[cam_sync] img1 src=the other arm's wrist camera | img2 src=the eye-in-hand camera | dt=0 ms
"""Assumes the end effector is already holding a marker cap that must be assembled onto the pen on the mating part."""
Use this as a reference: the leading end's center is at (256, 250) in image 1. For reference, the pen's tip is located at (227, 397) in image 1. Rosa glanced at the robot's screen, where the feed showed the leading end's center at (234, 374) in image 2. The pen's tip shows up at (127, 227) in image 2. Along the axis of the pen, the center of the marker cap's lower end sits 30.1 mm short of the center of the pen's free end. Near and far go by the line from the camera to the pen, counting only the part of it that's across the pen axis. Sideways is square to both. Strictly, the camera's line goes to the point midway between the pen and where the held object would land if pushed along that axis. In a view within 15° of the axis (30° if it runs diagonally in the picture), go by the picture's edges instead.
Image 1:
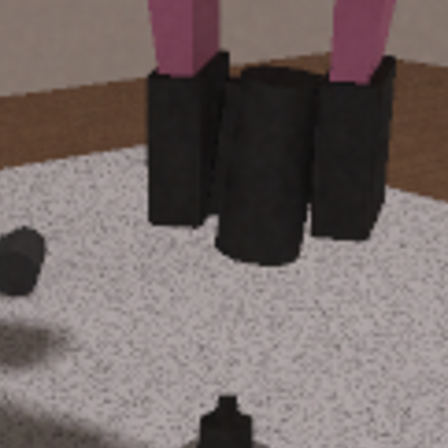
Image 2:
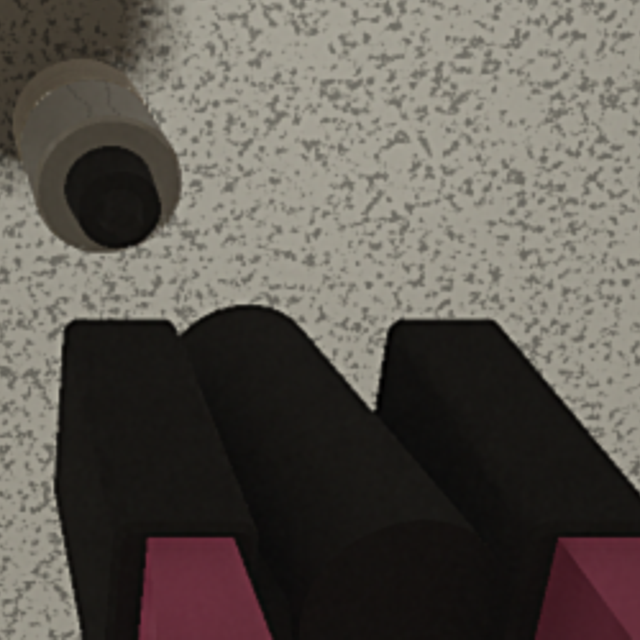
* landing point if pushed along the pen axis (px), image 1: (249, 403)
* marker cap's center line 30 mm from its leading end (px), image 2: (397, 604)
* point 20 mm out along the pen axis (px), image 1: (231, 298)
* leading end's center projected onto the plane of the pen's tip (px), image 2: (165, 240)
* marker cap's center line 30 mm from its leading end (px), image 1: (286, 80)

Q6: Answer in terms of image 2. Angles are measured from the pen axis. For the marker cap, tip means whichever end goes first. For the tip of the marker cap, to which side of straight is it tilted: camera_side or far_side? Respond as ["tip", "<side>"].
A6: ["tip", "camera_side"]

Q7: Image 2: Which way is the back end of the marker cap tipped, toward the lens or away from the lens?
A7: Away from the lens

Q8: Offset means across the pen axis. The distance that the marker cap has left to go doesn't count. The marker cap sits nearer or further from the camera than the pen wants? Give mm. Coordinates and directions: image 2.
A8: Further, 4 mm.

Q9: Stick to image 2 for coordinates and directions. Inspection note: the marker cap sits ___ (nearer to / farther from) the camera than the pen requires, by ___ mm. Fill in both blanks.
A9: Farther from, 4 mm

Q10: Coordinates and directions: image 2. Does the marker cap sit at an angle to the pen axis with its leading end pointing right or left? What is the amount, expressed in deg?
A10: left, 5.4°

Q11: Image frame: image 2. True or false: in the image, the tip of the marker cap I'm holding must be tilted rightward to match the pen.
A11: True
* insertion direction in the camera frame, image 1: [0.02, 0.88, 0.47]
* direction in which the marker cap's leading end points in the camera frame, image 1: [-0.09, 0.84, 0.53]
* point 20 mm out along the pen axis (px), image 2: (164, 307)

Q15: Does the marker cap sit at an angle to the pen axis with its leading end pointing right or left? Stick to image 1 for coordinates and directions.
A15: left

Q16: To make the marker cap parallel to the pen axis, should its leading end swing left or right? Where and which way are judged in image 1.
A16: right
